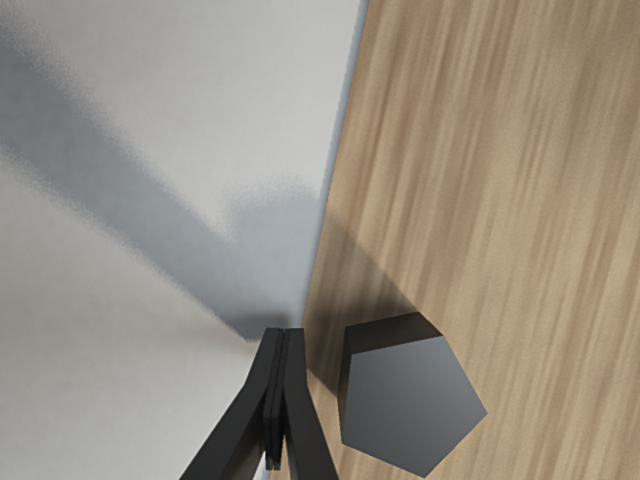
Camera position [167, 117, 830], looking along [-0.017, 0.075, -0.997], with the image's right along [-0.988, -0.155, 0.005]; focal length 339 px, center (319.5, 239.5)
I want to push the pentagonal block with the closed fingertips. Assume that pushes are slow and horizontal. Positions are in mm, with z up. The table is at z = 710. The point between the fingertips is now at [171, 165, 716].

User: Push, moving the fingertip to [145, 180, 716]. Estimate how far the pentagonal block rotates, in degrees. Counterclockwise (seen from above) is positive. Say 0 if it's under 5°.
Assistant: 25
